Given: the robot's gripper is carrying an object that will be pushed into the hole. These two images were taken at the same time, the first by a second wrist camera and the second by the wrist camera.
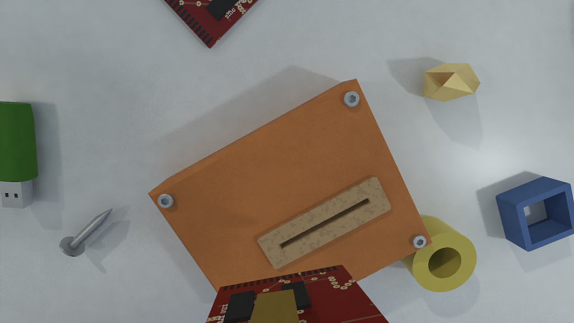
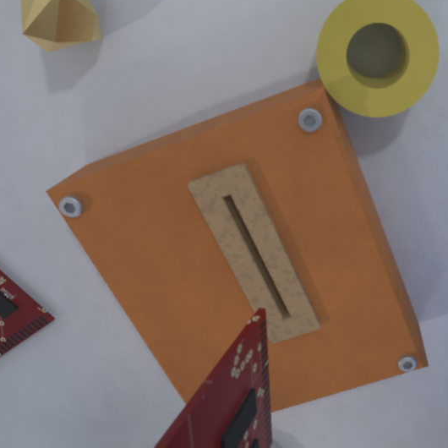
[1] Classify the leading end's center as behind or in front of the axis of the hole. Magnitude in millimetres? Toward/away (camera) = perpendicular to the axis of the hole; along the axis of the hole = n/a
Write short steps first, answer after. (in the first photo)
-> The first photo: leading end at [282, 277], hole at [324, 224]
The second photo: leading end at [266, 378], hole at [258, 261]
Let g be the gap along the axis, d the offset away from the first photo's camera, and s the offset to the right in the first photo
s ≈ -18.8 mm
In the first photo it looks 10.0 mm out along the axis: 0.44 g + 0.88 d + 0.16 s = 10.0
In the second photo it looks 25.9 mm out along the axis: 0.51 g - 0.35 d - 0.78 s = 25.9
Solving: g = 24.0 mm, d = 2.8 mm
Answer: 2.8 mm behind
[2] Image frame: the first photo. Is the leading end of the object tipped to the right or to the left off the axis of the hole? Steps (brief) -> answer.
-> Leading end at [282, 277]
10 mm back along its center line: [284, 290]
If it were straight, that would be at [283, 299]
The difference has a component of 2.4 px to the right
At about 3.55 px/mm, that's 2.4 / 3.55 = 0.7 mm
Its rear end leans asin(0.7 / 10) = 4° that way, so its leading end points to the left
Answer: left
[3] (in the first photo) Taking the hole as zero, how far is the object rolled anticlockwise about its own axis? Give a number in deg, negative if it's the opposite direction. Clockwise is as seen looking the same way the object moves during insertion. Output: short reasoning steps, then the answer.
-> Across its leading end, its midline runs from [220, 289] to [341, 266]
Matched to the hole, that would run from [228, 310] to [334, 246]
So it's rolled about 21° clockwise
Answer: -21
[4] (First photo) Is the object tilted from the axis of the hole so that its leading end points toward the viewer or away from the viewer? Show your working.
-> If it were straight, the object would be seen about 34° from end-on
It's seen about 20° from end-on
Its rear end leans 34 - 20 = 14° toward the viewer, so its leading end points away from the viewer
Answer: away
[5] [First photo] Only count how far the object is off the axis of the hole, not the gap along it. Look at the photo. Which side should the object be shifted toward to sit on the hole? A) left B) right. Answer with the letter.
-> B
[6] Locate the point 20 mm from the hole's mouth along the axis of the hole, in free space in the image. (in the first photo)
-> [335, 249]
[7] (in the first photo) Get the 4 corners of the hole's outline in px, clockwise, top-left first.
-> [279, 245], [368, 198], [370, 202], [281, 249]
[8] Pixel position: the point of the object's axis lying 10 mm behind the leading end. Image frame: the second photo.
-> [249, 408]
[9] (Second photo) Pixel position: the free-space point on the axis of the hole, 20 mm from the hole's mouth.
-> [244, 304]
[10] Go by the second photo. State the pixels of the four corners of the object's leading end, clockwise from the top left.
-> [259, 307], [266, 308], [272, 442], [266, 440]
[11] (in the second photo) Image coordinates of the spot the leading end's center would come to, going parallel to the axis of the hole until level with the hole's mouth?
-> [278, 318]
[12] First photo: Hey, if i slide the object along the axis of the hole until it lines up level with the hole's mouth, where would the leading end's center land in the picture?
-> [279, 241]
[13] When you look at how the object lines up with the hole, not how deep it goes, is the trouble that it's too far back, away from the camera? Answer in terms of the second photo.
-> Yes
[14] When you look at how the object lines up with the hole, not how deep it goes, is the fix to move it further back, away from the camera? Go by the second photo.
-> No
